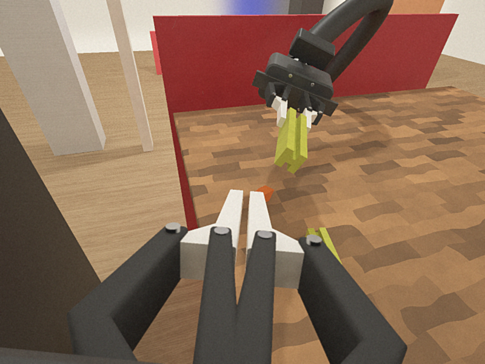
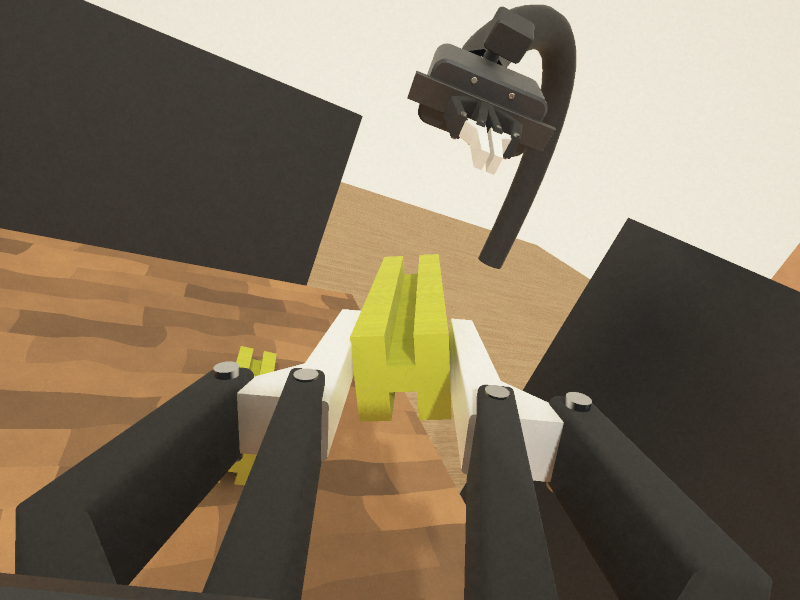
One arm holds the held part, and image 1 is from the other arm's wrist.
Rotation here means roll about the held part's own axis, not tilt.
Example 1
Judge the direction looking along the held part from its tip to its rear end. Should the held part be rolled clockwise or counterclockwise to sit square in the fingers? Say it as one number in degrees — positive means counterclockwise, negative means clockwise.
8
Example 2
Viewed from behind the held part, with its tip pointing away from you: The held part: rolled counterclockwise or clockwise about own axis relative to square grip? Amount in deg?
8 degrees counterclockwise
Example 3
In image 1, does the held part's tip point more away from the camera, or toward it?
toward
